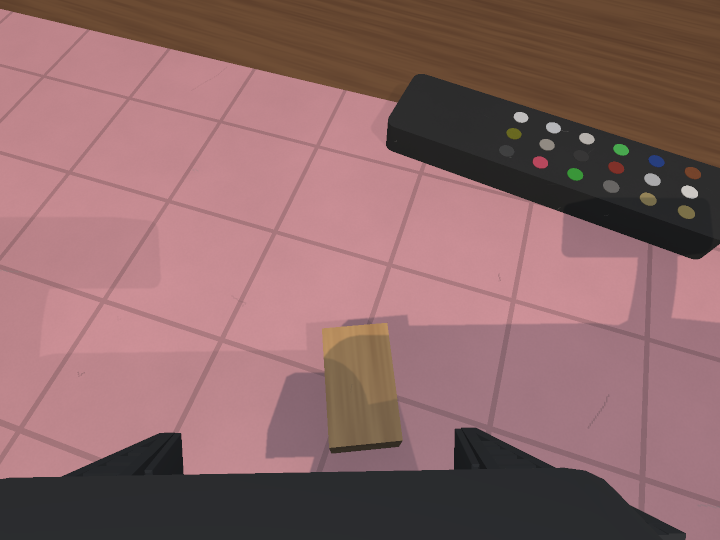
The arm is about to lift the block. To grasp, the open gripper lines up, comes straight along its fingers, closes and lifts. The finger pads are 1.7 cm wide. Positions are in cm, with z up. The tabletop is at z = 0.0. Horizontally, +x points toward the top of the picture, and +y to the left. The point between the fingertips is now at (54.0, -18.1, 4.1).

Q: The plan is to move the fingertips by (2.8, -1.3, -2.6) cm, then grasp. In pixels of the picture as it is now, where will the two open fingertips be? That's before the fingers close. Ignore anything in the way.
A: (257, 385) and (468, 381)

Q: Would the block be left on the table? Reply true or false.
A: false

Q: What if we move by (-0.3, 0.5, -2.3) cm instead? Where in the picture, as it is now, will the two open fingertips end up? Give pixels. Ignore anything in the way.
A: (188, 479) and (424, 475)

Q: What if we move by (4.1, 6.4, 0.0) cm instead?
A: (7, 321) and (243, 318)

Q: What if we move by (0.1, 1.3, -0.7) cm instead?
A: (145, 461) and (403, 456)

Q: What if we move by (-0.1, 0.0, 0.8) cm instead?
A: (172, 462) and (459, 457)
